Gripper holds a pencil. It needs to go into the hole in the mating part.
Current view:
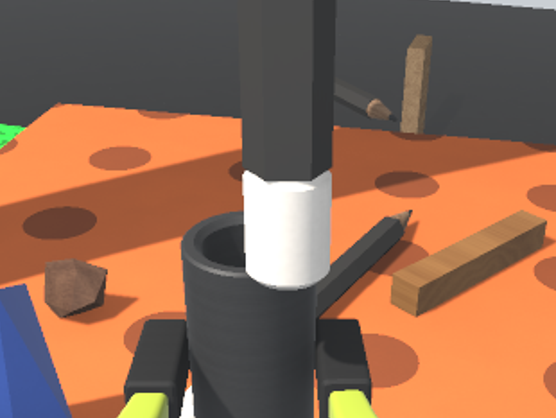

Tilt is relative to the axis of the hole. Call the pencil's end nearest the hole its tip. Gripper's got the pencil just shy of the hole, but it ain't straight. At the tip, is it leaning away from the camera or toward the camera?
Toward

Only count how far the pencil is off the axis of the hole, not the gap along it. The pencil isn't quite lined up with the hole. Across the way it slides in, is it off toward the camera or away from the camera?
toward

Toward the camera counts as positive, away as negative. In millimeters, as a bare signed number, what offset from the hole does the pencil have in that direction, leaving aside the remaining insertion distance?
12.3

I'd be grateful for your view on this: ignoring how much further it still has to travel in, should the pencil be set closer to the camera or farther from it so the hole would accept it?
farther

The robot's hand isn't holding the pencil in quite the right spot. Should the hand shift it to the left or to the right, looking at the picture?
It should shift it to the left.

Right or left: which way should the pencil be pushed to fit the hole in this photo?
It should be pushed to the left.
